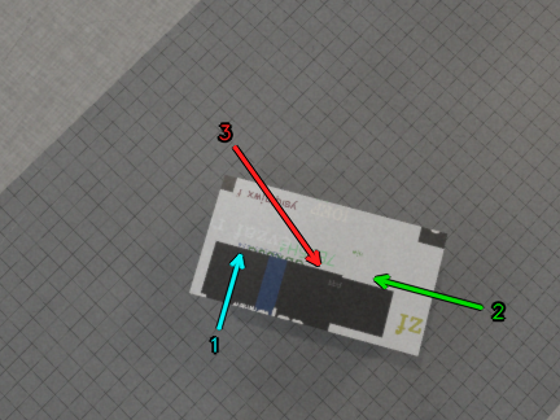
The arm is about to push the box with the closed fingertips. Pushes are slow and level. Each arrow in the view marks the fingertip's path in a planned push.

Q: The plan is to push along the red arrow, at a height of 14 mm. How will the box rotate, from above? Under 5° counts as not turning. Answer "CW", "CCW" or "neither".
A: CCW
